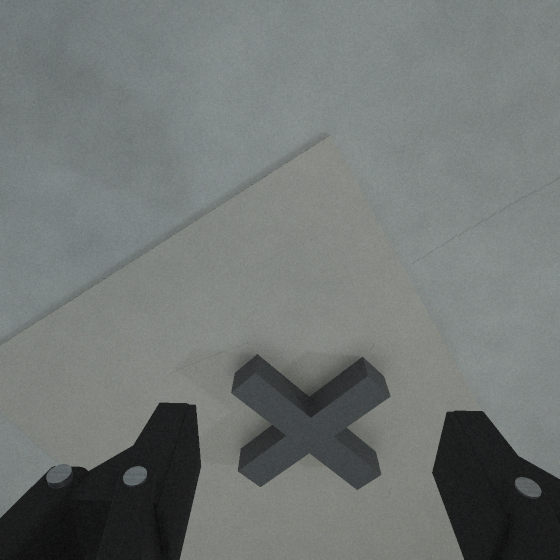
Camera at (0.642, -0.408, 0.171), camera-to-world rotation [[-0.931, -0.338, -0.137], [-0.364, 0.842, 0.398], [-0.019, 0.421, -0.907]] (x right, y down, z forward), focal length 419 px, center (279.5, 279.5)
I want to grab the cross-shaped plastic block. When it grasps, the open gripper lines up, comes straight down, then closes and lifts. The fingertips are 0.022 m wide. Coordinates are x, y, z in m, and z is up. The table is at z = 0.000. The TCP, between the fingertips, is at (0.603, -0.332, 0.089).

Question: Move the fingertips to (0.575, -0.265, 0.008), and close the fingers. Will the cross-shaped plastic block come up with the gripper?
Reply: Yes.
